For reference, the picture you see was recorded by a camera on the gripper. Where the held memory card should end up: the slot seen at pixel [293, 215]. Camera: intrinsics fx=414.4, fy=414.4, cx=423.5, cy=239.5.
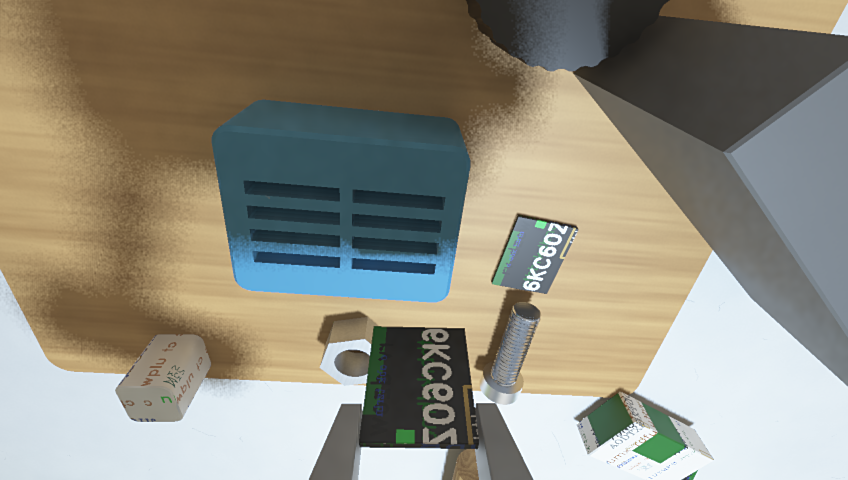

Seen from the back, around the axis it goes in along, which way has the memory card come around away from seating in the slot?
Counterclockwise

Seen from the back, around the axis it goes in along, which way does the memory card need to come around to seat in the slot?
Clockwise

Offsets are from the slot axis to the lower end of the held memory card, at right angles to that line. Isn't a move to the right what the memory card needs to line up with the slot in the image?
No

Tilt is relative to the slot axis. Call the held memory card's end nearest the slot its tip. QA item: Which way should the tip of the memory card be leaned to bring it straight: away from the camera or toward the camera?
The tip should be leaned 2° away from the camera.

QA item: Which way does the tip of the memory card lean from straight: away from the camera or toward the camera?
The tip leans 2° toward the camera.

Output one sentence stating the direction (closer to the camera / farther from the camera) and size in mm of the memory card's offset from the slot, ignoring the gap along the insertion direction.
The memory card is 12 mm farther from the camera.
